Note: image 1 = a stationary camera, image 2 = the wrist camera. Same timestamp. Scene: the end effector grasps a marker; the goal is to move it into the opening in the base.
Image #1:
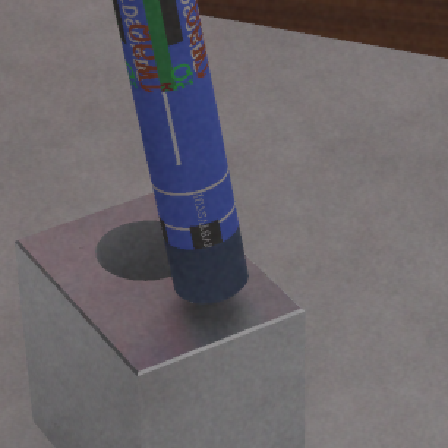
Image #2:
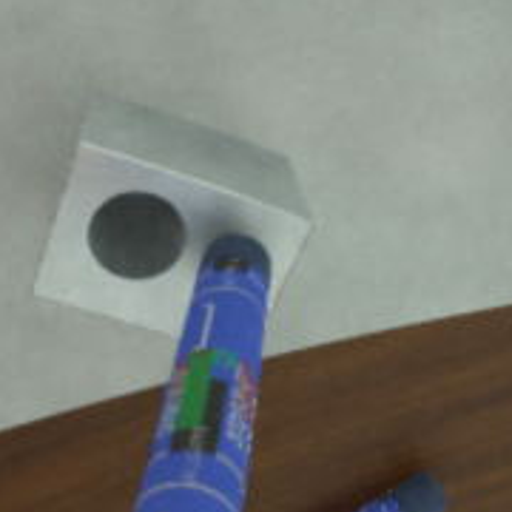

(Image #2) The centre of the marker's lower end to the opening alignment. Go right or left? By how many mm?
Left, 18.8 mm

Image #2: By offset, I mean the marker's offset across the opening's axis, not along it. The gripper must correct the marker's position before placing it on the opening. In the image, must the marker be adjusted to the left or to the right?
To the left

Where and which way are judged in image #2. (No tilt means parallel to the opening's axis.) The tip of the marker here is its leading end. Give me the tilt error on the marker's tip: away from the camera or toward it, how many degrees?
Toward the camera, 2°

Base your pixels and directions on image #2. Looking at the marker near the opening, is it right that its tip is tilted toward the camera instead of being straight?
Yes

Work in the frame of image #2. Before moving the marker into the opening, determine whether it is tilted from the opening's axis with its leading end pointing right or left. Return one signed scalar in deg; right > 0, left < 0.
9

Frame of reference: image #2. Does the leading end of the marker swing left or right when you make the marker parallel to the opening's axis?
Left

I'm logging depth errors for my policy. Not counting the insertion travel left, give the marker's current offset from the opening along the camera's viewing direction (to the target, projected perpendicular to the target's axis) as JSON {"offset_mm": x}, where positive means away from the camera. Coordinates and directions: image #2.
{"offset_mm": 5.4}
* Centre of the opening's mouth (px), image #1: [146, 250]
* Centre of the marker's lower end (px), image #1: [212, 285]
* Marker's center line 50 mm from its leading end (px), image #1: [161, 34]
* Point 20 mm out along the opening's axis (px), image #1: [141, 159]
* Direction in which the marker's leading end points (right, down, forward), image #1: [0.15, 0.81, 0.57]
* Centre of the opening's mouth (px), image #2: [136, 236]
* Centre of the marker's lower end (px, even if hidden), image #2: [237, 262]
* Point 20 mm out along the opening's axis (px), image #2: [133, 279]
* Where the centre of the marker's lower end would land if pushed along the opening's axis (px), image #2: [236, 256]
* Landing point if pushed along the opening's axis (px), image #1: [212, 299]

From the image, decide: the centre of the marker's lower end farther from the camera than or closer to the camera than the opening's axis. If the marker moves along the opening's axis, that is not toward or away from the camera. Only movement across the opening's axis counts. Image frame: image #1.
Closer
